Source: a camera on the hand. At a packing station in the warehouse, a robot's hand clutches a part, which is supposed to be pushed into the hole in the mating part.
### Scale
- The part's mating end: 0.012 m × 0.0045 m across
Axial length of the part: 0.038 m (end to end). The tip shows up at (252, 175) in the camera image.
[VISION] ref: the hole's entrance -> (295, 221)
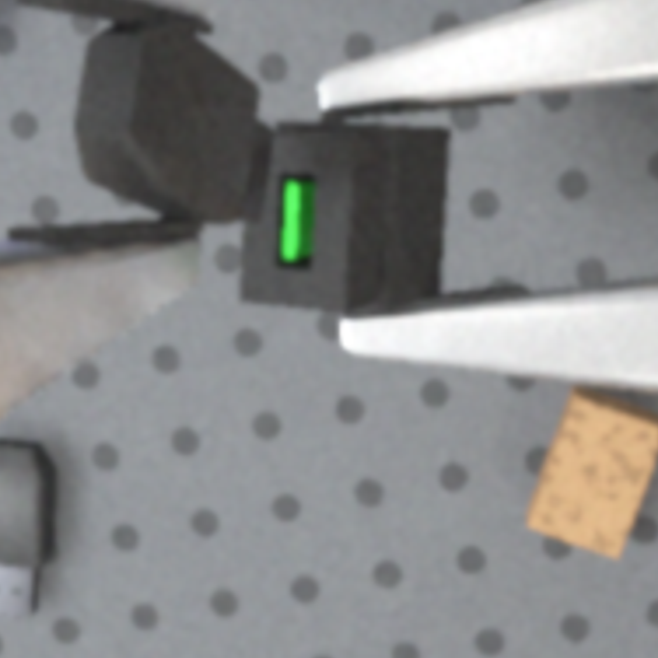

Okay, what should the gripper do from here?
Swing the part's rear end 15° down in the image and 2° away from the camera, pivoting on its tip. Move the part 6.5 mm down in the image and 0.8 mm toward the camera. Then guide it straight in.
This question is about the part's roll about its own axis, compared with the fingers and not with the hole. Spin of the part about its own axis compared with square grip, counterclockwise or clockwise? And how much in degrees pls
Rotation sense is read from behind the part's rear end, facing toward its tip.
0°
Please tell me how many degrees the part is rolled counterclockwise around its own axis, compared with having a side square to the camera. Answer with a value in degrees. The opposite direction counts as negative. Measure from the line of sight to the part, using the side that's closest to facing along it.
25
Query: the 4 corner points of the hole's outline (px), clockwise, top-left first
(278, 171), (316, 174), (312, 272), (274, 268)
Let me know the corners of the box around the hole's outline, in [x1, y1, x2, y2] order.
[274, 171, 316, 272]
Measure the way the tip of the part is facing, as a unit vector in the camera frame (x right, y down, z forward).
[0.30, 0.17, 0.94]
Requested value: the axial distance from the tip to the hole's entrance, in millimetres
10.3 mm
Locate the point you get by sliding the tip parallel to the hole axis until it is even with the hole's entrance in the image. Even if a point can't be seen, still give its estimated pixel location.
(283, 173)
